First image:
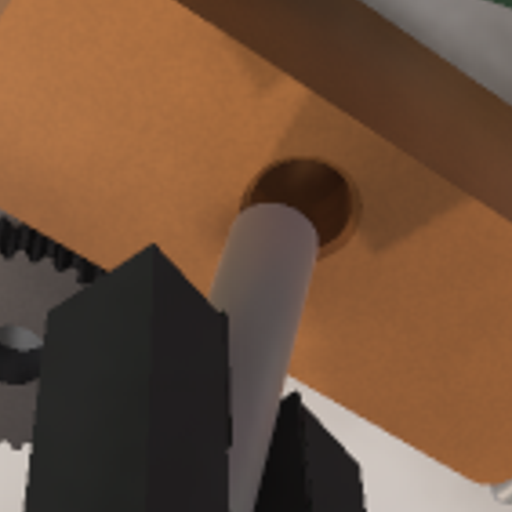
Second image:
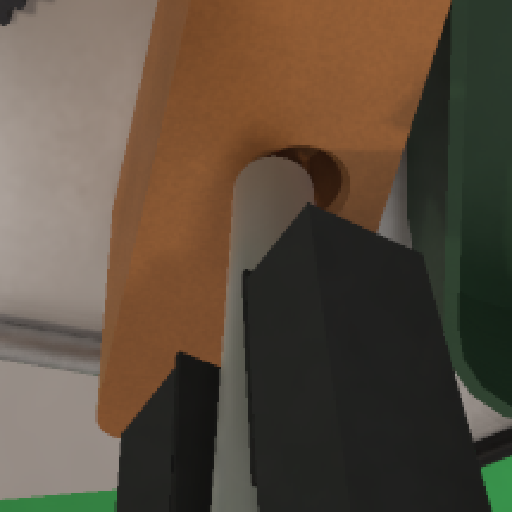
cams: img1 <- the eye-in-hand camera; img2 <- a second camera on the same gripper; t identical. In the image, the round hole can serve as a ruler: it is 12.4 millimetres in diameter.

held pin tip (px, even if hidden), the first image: (274, 239)
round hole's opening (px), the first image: (301, 210)
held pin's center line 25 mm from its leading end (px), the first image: (236, 367)
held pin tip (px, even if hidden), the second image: (273, 190)
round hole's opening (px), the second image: (298, 188)
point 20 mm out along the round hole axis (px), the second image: (321, 312)
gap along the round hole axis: 0.0022 m
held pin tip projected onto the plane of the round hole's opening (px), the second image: (272, 179)
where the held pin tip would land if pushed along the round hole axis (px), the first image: (274, 230)
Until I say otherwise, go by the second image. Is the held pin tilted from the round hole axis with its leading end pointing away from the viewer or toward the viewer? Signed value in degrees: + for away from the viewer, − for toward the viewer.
9
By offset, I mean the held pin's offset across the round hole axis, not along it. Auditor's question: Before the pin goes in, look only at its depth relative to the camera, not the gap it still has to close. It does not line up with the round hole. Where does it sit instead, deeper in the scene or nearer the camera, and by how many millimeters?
Nearer the camera, 2.4 mm
